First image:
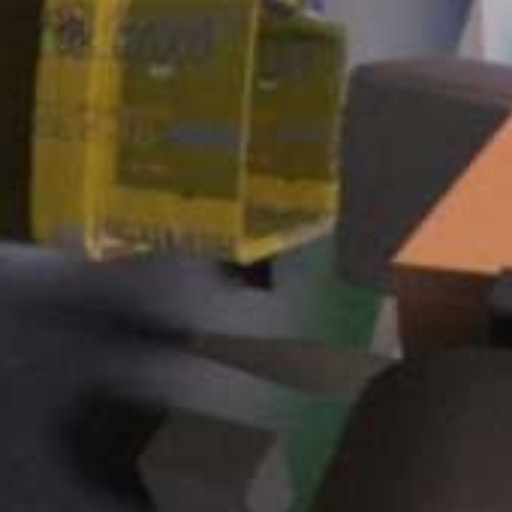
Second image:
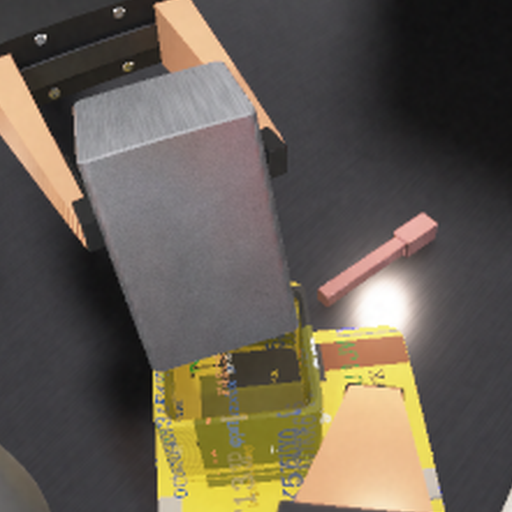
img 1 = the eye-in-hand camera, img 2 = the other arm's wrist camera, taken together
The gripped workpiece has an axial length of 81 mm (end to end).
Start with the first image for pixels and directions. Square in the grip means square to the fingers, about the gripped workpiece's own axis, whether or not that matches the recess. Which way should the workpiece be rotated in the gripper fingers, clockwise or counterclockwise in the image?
Counterclockwise

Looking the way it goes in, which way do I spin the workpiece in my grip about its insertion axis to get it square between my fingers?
Counterclockwise

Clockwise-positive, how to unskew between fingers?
-13°

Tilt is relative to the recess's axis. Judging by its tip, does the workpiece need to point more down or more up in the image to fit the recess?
down

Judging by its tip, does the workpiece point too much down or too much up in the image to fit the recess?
up

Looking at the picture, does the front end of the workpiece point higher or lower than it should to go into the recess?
higher

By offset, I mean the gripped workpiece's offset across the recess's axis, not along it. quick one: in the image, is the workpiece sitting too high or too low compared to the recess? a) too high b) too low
b

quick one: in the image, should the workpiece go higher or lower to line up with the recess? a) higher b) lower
a

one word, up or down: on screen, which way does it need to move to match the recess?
up

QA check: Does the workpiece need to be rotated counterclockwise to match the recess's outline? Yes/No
No

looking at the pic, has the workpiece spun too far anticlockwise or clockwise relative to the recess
anticlockwise

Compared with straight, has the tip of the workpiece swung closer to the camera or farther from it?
farther
